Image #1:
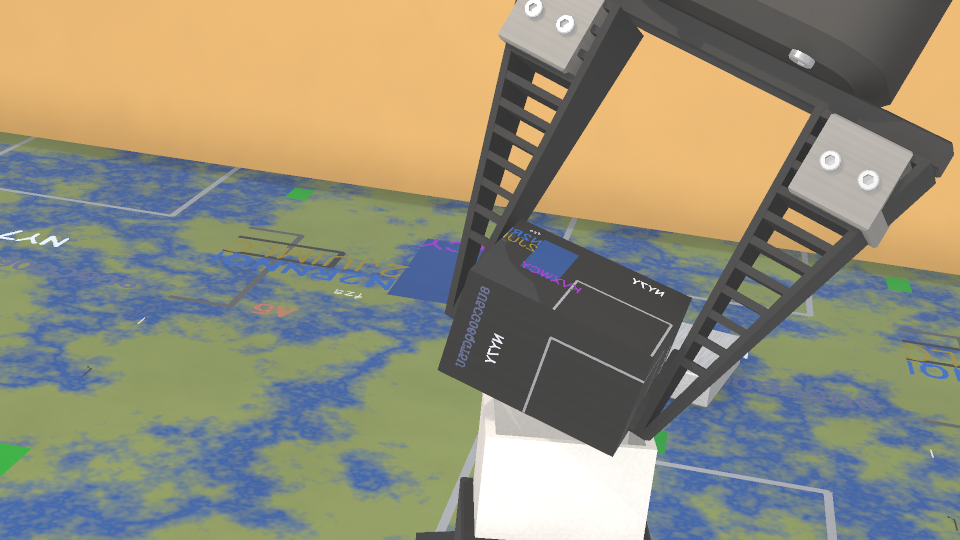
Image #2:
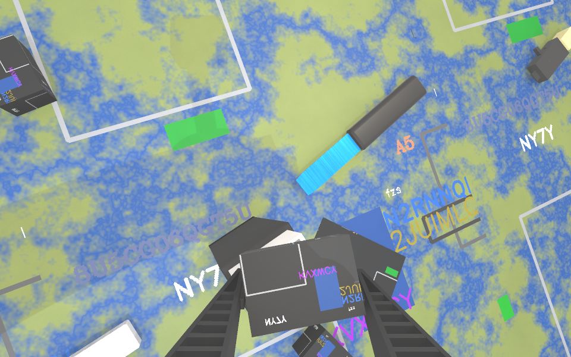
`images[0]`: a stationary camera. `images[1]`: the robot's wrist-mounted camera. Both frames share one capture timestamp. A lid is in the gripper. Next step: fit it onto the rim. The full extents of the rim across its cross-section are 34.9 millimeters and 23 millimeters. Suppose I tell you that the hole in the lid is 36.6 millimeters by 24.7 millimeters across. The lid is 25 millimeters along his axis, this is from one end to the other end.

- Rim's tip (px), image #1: (567, 417)
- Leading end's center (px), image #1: (547, 382)
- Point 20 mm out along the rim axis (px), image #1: (578, 330)
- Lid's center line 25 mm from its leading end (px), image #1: (583, 284)
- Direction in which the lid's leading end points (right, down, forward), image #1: [-0.27, 0.82, 0.51]
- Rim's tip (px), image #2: (282, 278)
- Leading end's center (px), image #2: (298, 275)
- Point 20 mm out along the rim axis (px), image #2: (296, 288)
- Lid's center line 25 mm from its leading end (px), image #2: (301, 284)
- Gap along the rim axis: 7.6 mm
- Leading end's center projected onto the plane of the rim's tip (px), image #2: (292, 272)
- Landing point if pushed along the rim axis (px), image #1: (543, 414)
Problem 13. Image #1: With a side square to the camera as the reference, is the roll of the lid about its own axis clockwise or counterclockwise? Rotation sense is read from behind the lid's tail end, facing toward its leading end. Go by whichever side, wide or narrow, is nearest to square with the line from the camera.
Clockwise
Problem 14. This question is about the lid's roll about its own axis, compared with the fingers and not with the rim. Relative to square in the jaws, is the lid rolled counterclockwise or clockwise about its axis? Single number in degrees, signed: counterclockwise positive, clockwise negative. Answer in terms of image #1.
+11
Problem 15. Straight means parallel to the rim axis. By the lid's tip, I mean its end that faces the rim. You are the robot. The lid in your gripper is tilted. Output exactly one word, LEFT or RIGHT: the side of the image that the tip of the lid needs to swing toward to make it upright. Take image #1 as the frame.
RIGHT
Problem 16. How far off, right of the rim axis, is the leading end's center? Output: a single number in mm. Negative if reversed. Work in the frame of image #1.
-5.1
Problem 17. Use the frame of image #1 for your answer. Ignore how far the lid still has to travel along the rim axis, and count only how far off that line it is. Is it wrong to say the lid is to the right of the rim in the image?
Yes
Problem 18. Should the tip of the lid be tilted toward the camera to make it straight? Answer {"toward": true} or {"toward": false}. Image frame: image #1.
{"toward": true}
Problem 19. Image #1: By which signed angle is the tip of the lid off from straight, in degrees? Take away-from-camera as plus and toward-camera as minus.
+10°
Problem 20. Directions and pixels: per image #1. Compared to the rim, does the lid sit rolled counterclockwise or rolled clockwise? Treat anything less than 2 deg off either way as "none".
Clockwise
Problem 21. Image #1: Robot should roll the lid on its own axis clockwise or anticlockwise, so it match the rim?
anticlockwise
